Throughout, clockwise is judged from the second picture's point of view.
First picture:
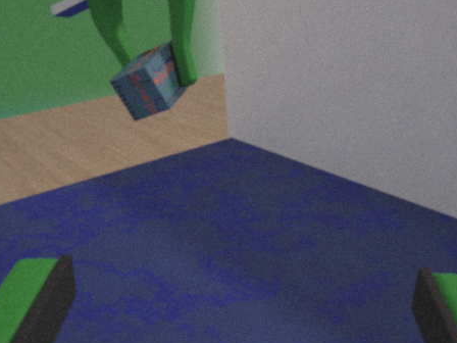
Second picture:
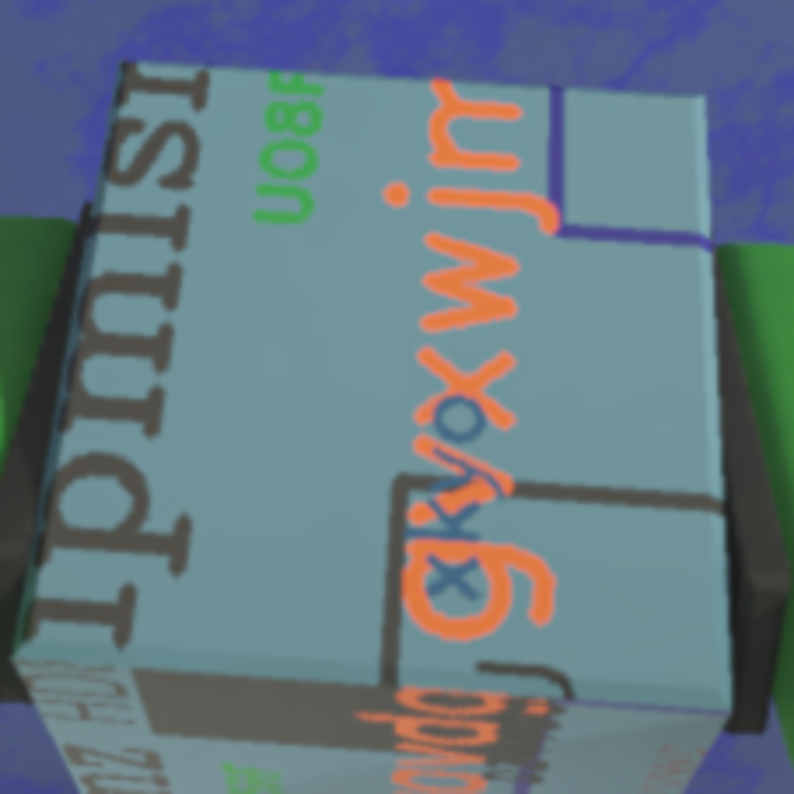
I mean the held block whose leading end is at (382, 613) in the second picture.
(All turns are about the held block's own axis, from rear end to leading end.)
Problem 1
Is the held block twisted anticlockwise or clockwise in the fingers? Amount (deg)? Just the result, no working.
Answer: clockwise, 1.7°

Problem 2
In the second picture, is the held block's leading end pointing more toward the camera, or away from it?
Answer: away
